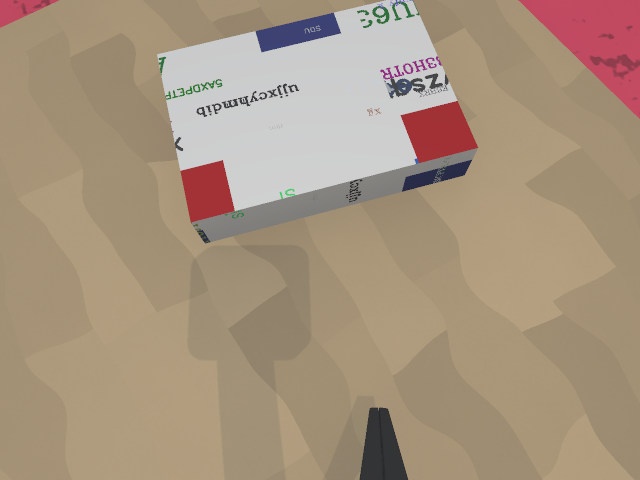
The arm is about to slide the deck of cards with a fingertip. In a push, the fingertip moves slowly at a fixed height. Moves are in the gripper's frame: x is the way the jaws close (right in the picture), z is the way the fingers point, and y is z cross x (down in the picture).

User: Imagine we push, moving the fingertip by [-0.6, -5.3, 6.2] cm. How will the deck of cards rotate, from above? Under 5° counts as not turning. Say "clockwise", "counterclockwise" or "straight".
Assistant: counterclockwise
